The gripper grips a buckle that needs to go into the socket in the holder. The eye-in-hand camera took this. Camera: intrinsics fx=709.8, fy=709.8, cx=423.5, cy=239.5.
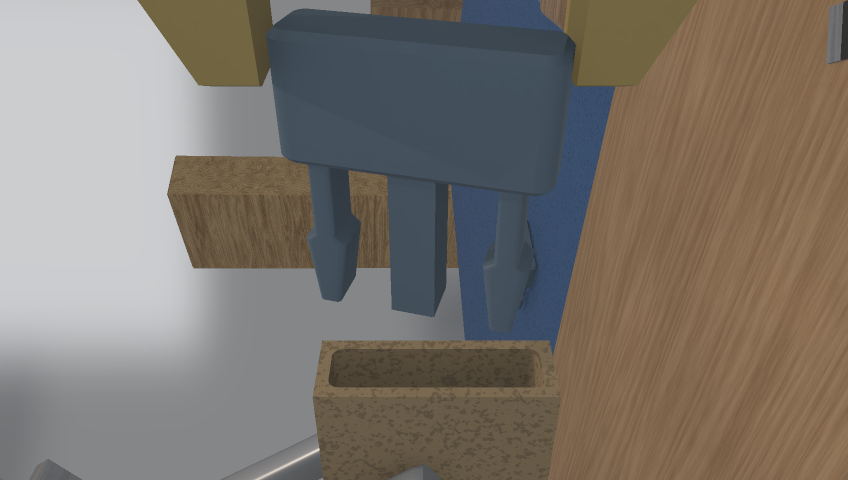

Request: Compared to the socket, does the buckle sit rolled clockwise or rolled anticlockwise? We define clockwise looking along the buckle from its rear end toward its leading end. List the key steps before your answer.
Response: Across its leading end, its midline runs from (329, 284) to (515, 317)
Matched to the socket, that would run from (323, 300) to (515, 300)
So it's rolled about 16° clockwise
=> Clockwise
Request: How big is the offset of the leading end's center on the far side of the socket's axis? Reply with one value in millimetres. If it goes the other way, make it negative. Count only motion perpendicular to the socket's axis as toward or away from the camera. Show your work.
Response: Leading end at (419, 300), socket at (436, 367)
Gap along the axis ≈ 11.6 mm
Pushed straight in, it lands at (419, 357)
Its miss has a component of 10.5 px further from the camera
Scale that way ≈ 4.57 px/mm
Offset = 10.5 / 4.57 = 2.3 mm
=> 2.3
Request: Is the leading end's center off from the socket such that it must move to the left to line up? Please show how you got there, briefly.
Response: Leading end at (419, 300), socket at (436, 367)
Gap along the axis ≈ 11.6 mm
Pushed straight in, it lands at (419, 357)
Its miss has a component of 16.6 px to the left
Scale that way ≈ 6.38 px/mm
Offset = 16.6 / 6.38 = 2.6 mm
=> No
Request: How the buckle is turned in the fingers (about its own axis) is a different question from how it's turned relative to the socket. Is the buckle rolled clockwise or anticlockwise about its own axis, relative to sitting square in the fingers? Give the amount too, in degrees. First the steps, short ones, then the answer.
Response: Across its leading end, its midline runs from (329, 284) to (515, 317)
Square in the fingers, that would run from (323, 300) to (515, 300)
So it's rolled about 16° clockwise
=> 16° clockwise
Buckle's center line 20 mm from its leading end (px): (418, 184)
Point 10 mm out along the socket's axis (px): (436, 319)
